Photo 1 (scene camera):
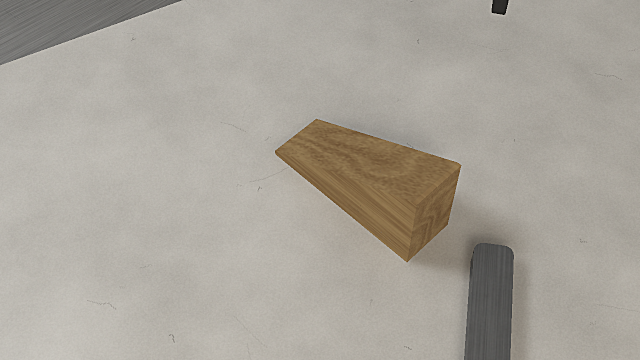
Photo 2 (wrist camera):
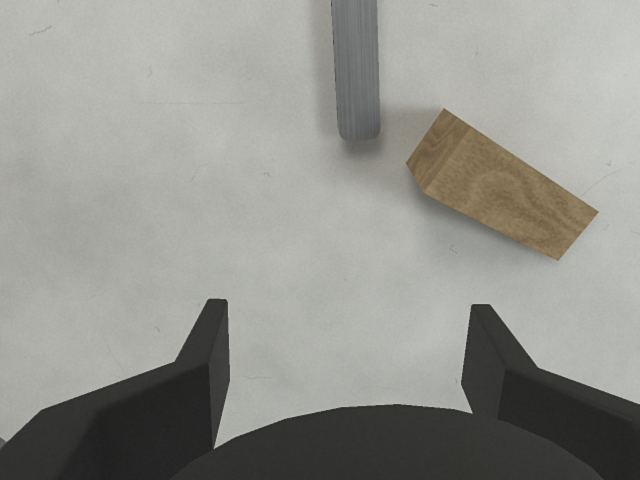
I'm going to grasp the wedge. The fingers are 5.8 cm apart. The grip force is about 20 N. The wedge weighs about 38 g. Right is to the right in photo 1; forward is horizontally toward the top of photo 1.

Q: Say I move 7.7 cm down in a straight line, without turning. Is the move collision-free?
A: Yes
